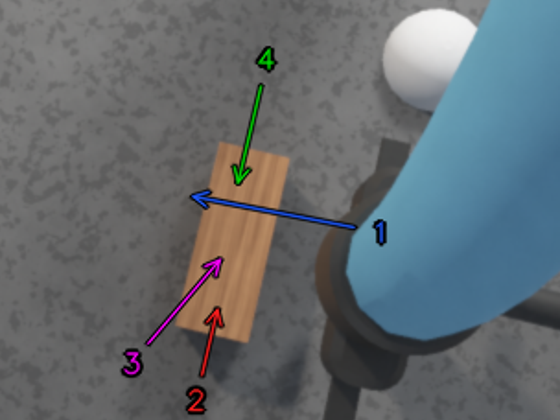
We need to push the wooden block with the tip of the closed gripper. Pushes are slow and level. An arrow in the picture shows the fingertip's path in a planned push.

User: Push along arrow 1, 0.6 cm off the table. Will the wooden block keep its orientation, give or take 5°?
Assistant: No.
